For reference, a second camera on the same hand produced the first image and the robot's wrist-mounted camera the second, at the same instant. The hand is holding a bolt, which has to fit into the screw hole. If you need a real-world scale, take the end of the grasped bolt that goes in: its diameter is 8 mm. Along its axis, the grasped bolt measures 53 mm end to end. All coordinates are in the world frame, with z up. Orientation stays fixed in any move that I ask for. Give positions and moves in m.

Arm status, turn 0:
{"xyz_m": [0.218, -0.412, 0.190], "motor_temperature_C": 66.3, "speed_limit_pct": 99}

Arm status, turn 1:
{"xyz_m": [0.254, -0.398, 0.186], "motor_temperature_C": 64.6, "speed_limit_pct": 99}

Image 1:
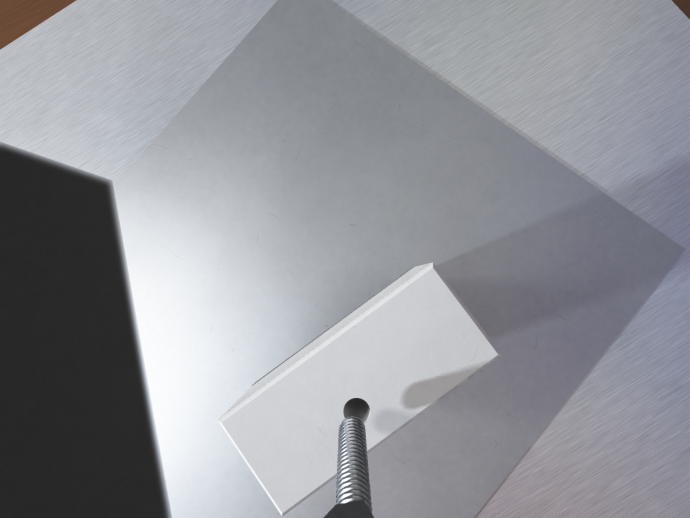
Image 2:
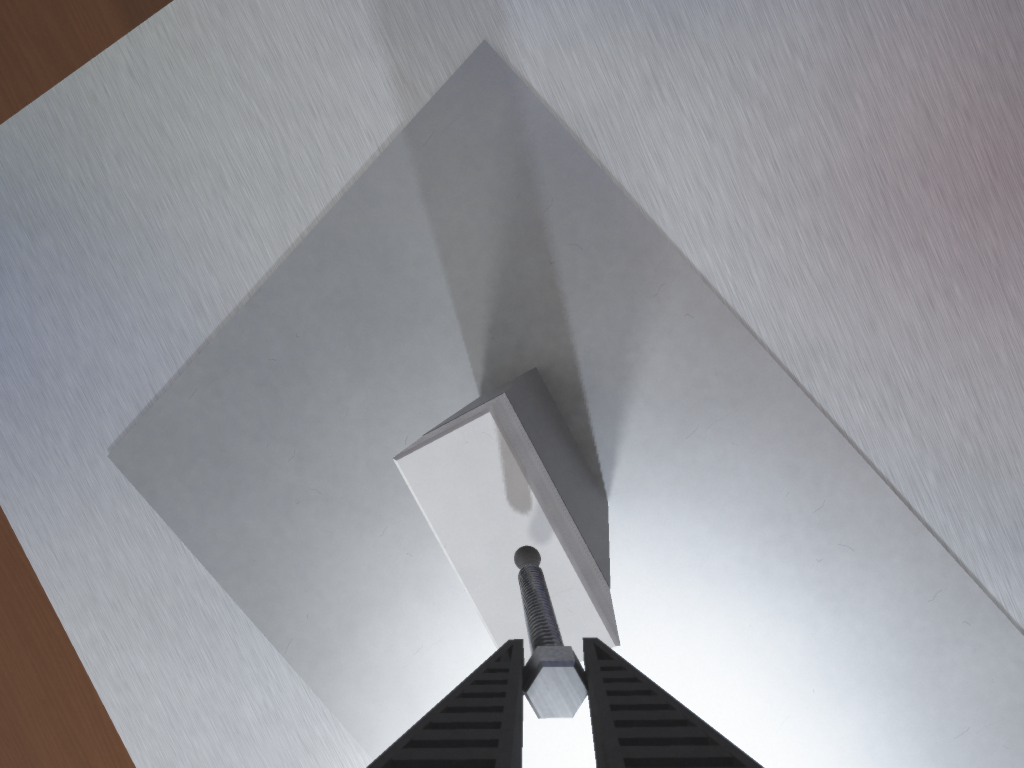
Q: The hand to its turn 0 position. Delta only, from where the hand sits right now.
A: [-0.036, -0.014, 0.004]
